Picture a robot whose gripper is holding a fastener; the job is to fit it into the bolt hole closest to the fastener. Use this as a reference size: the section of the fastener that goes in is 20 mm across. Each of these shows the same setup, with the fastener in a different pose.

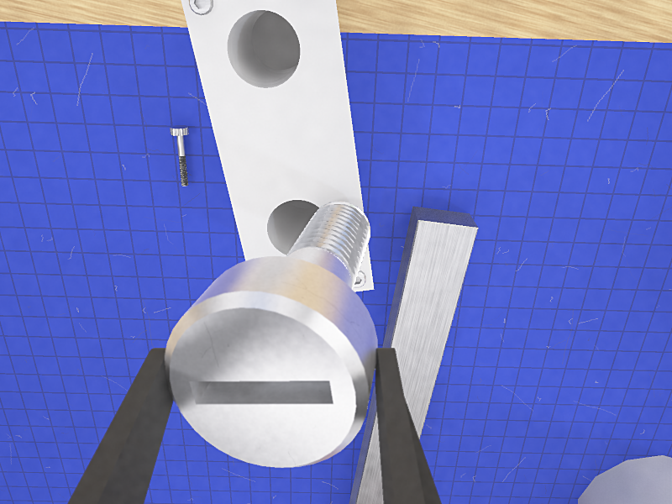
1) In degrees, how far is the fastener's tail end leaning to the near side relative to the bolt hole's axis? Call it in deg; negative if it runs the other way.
2

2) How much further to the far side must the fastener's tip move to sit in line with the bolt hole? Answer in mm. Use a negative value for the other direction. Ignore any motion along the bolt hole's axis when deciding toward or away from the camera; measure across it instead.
3.3
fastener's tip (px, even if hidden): (341, 229)
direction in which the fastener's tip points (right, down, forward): [0.18, -0.38, 0.91]

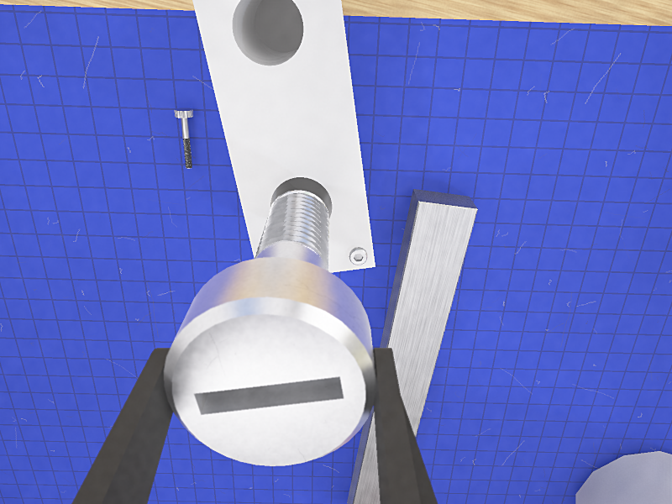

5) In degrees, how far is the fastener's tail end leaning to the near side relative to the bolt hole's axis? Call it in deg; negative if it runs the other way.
0

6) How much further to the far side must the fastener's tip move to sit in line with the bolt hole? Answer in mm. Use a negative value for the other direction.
0.0
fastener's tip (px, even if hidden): (299, 218)
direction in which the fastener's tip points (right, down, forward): [0.00, -0.43, 0.90]

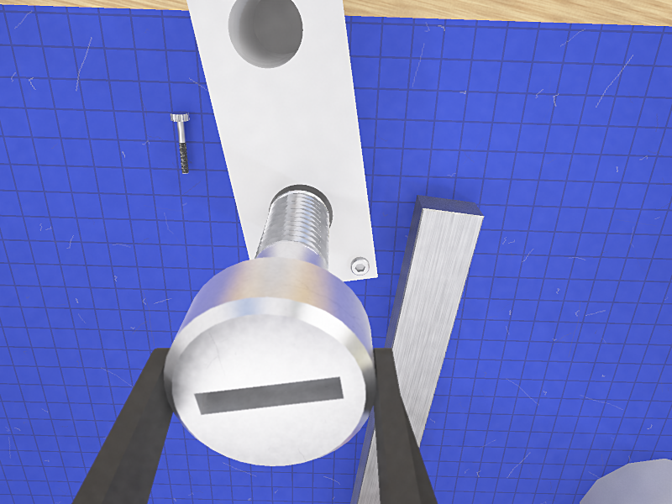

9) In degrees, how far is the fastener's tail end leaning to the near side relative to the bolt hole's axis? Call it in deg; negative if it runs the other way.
0

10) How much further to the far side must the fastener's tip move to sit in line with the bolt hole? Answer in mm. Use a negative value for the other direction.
-0.1
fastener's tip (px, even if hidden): (299, 218)
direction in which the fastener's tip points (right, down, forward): [0.00, -0.43, 0.90]

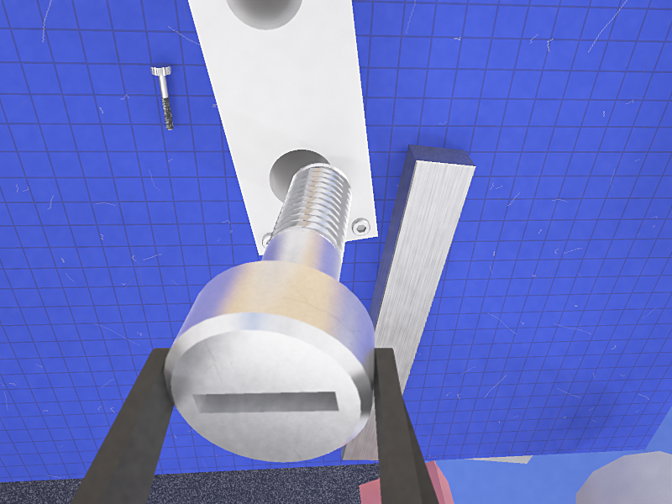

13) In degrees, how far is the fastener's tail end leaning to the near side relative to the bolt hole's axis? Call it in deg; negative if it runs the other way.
2

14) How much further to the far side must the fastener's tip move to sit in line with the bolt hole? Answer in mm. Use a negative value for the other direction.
-0.9
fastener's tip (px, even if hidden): (321, 190)
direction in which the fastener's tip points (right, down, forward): [0.10, -0.54, 0.83]

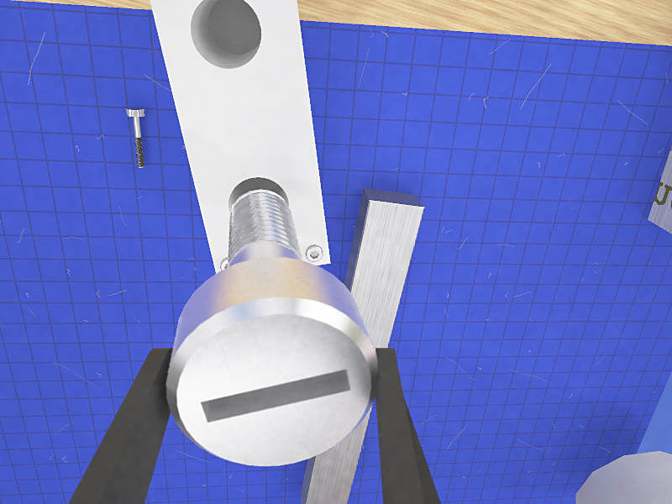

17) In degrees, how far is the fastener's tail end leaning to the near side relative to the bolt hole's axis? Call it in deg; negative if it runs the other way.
0

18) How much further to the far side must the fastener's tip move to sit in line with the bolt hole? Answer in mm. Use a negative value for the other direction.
2.4
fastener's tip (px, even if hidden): (260, 217)
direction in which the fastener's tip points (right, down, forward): [-0.16, -0.43, 0.89]

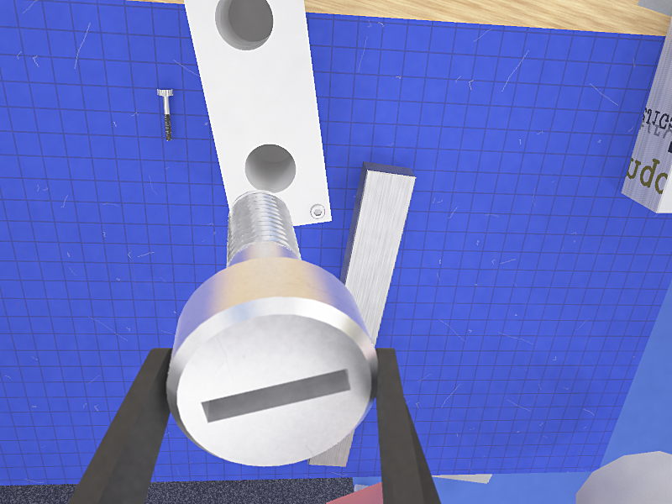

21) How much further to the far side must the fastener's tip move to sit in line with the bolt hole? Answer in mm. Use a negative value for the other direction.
-0.7
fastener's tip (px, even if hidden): (259, 217)
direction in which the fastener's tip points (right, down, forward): [-0.17, -0.43, 0.89]

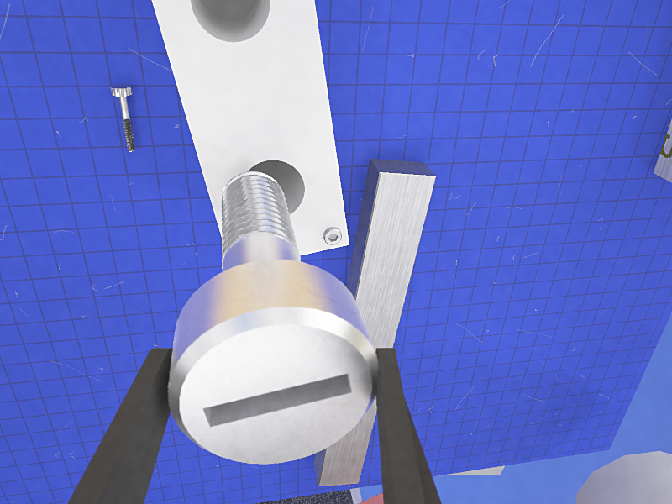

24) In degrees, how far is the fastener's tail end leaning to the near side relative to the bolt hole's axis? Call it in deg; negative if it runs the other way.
0
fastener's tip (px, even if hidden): (253, 199)
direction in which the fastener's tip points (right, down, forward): [-0.19, -0.51, 0.84]

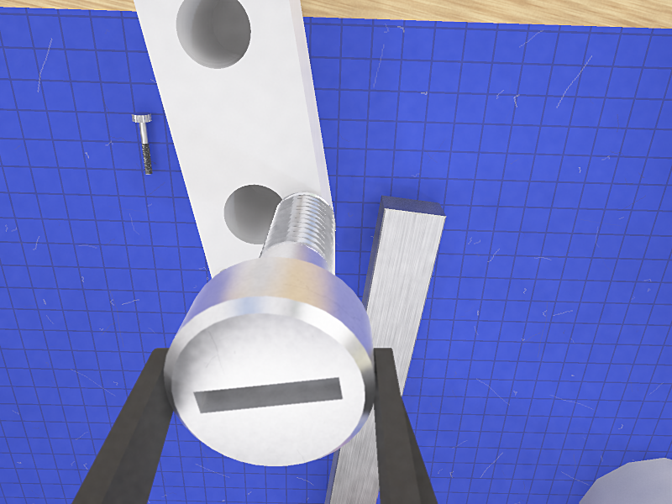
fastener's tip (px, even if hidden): (305, 219)
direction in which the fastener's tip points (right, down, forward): [0.02, -0.42, 0.91]
